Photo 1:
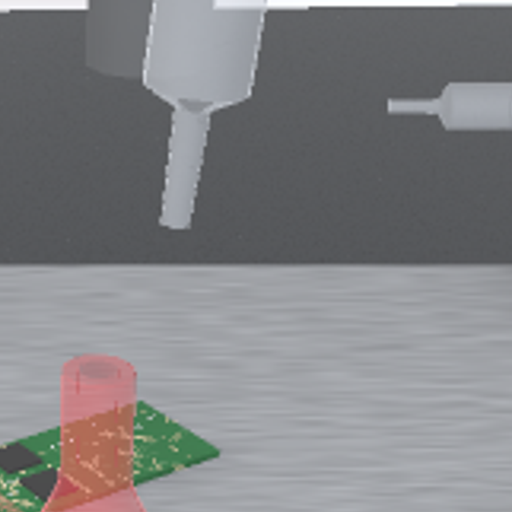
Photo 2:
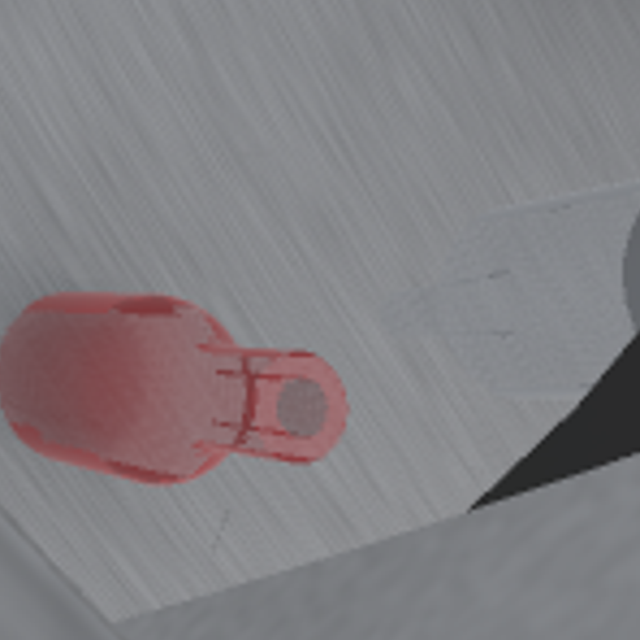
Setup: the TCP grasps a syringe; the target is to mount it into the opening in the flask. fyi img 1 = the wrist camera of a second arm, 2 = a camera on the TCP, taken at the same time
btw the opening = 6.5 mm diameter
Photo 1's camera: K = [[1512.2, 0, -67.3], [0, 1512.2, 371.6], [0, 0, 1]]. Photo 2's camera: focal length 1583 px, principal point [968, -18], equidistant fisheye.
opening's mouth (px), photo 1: [98, 369]
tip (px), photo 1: [174, 224]
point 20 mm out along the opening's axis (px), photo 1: [101, 255]
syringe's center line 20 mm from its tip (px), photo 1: [195, 94]
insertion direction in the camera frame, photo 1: [0.02, 0.89, 0.45]
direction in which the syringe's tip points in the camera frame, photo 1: [-0.08, 0.91, 0.41]
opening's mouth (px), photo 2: [302, 407]
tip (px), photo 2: [400, 314]
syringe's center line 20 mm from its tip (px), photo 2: [515, 302]
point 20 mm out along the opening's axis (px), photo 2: [406, 419]
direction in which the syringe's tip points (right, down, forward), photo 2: [-0.75, 0.21, 0.63]
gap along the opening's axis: 26 mm
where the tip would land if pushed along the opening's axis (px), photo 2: [264, 311]
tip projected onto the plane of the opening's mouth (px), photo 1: [167, 376]
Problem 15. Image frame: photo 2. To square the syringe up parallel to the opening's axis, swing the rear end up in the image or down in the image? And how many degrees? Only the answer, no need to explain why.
down, 3°
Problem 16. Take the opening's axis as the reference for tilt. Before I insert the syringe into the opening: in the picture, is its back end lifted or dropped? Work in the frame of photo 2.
Lifted
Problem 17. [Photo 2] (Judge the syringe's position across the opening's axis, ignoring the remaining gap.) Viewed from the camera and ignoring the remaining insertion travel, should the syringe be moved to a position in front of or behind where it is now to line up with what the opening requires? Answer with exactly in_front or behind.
behind
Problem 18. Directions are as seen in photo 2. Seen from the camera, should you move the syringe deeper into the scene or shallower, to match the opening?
Deeper
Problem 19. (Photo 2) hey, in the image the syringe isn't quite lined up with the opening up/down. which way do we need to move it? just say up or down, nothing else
down
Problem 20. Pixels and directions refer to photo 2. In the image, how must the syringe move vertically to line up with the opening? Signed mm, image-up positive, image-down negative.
-10 mm
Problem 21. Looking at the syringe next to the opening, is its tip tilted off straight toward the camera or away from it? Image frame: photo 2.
Its tip is tilted off away from the camera.
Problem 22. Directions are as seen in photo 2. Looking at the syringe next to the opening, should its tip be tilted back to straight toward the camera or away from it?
Its tip should be tilted back toward the camera.
